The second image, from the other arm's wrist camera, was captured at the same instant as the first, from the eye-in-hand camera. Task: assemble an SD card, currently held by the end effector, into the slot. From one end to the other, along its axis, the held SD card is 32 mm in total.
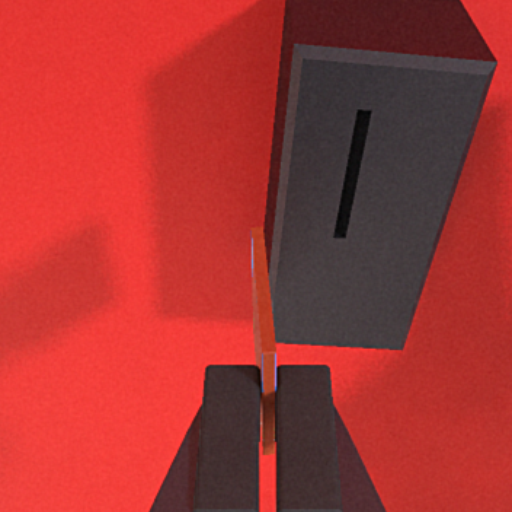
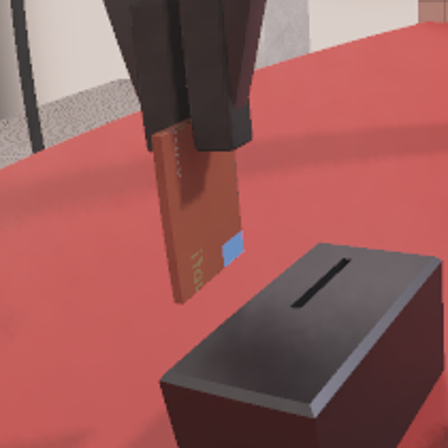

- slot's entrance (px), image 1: [351, 179]
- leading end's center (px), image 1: [257, 282]
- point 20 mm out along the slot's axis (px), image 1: [363, 244]
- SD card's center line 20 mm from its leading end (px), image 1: [264, 355]
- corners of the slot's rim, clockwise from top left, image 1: [357, 109], [372, 110], [345, 238], [333, 238]
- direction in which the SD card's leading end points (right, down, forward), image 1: [-0.07, -0.76, 0.65]
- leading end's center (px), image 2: [211, 276]
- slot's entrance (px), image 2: [322, 281]
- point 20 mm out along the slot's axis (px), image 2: [314, 192]
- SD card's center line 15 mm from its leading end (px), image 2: [202, 204]
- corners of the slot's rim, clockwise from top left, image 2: [289, 307], [342, 258], [352, 259], [300, 308]
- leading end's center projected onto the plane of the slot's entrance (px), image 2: [217, 310]
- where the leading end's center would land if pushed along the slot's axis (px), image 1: [257, 258]
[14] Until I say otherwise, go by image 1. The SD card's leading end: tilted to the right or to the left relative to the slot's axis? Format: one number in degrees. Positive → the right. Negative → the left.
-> -3
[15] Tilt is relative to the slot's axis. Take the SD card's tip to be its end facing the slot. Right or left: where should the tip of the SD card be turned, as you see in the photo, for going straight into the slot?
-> right
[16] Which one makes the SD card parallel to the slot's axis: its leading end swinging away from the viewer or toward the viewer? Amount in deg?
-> 1° away
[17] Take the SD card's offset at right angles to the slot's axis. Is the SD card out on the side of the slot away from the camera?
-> Yes
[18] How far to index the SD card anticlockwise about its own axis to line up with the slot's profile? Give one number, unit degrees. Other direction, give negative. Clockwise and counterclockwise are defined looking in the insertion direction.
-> -5
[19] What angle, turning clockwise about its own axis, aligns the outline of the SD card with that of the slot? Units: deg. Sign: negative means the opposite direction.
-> 5
